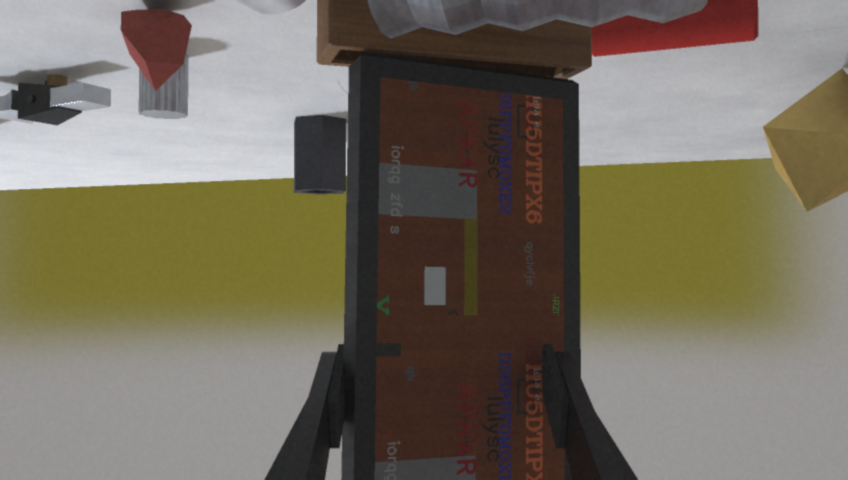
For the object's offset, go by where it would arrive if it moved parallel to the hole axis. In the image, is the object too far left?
No
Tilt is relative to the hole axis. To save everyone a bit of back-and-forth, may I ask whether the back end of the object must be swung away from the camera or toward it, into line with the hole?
Away
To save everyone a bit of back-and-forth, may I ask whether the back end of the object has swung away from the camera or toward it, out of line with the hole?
Toward
